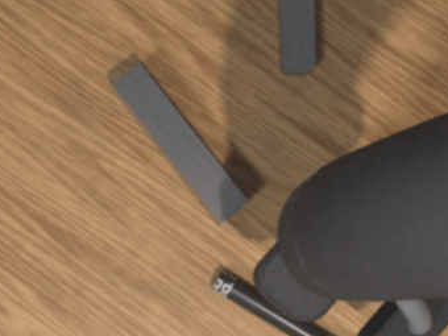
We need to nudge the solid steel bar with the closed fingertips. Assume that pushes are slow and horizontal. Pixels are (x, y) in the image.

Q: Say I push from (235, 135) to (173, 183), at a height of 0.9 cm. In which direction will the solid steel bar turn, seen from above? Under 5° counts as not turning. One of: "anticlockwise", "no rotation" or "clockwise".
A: clockwise
